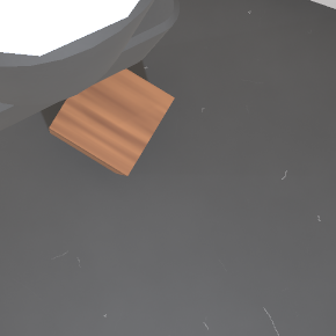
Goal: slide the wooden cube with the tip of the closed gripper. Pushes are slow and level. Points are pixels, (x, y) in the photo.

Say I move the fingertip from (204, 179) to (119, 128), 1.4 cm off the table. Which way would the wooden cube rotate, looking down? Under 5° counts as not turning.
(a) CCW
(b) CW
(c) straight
c
